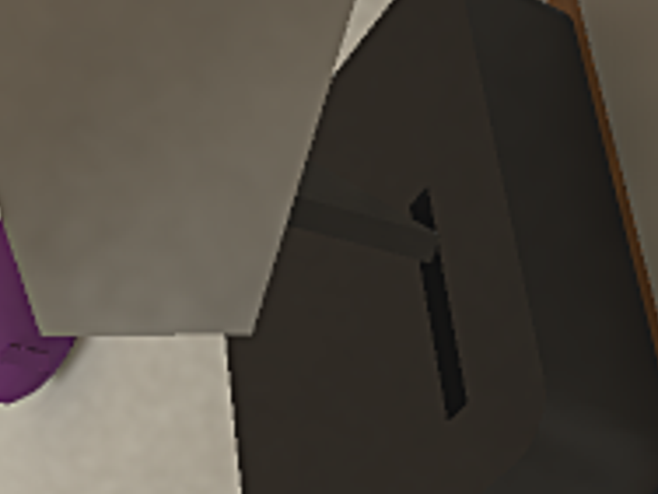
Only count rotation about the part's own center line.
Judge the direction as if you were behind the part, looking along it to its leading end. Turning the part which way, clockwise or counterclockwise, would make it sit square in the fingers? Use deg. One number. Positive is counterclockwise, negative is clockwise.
-30
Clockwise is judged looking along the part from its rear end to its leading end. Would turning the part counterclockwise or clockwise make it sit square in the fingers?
clockwise
